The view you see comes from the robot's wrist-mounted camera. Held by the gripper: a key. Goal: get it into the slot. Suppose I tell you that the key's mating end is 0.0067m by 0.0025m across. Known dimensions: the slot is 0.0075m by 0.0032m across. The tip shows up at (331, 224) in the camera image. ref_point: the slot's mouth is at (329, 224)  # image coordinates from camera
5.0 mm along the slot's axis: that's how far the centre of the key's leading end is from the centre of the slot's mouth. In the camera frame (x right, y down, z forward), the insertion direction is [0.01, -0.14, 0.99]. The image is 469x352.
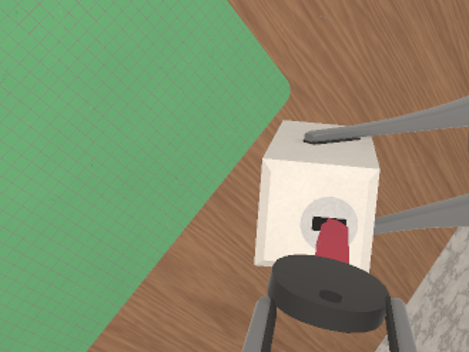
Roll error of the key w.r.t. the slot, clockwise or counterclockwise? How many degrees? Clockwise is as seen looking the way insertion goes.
Clockwise, 9°
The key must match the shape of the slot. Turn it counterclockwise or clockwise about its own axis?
Counterclockwise
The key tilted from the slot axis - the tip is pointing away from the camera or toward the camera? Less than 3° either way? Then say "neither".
neither
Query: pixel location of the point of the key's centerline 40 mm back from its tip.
(327, 307)
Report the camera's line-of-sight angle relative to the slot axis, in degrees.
18°
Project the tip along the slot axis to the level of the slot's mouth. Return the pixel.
(331, 217)
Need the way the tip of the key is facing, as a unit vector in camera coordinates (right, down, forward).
[0.01, -0.14, 0.99]
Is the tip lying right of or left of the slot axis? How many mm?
Right, 0.4 mm
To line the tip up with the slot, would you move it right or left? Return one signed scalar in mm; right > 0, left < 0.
-0.4
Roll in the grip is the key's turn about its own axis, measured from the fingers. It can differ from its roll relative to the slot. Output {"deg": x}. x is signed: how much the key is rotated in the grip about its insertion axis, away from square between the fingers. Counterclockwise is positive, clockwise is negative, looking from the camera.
{"deg": -14}
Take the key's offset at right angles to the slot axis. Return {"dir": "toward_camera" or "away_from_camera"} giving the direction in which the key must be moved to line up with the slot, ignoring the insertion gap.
{"dir": "away_from_camera"}
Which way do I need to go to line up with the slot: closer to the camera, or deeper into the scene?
Deeper into the scene.
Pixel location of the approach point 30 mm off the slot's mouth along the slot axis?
(326, 278)
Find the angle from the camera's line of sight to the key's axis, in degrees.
18°
